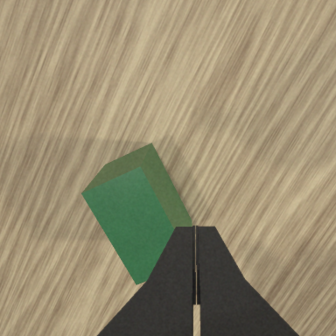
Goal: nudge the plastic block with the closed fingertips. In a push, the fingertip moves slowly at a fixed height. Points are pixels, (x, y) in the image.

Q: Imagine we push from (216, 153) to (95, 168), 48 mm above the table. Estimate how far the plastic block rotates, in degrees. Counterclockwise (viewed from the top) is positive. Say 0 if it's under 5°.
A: 39
